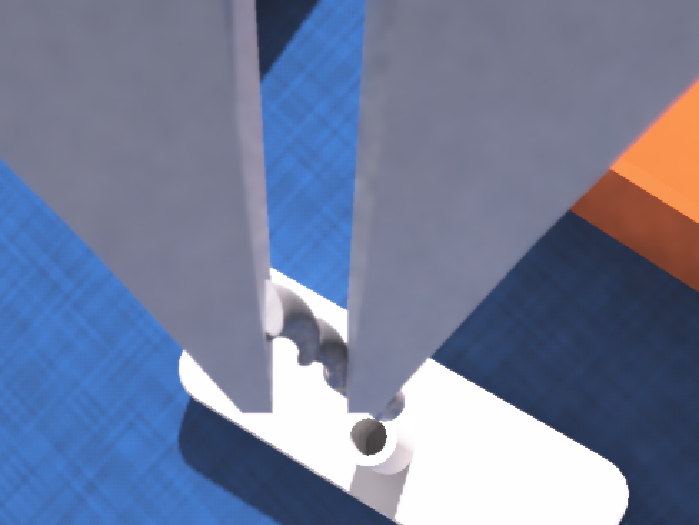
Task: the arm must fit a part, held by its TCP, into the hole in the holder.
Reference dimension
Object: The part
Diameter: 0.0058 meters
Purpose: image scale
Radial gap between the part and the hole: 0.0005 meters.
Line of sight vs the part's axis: 14°
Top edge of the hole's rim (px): x=368, y=418
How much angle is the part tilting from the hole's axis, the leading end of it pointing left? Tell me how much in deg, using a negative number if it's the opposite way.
0
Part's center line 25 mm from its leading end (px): x=349, y=372
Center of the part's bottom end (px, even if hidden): x=386, y=402
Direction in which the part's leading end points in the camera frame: [0.24, 0.09, 0.97]
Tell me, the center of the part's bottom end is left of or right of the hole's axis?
Right
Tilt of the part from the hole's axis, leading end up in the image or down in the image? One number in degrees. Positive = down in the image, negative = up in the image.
1
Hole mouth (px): x=368, y=436
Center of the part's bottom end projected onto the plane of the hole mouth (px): x=430, y=433
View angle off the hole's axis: 12°
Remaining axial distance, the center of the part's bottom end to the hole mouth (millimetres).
Unclear from nearly end-on: probably 40 to 64 mm. A side view would help.
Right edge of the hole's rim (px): x=387, y=436
